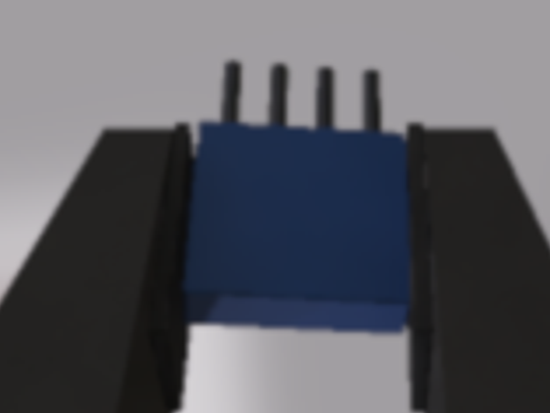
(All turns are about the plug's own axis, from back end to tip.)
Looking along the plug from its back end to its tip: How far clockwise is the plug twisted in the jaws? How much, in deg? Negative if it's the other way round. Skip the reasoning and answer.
6
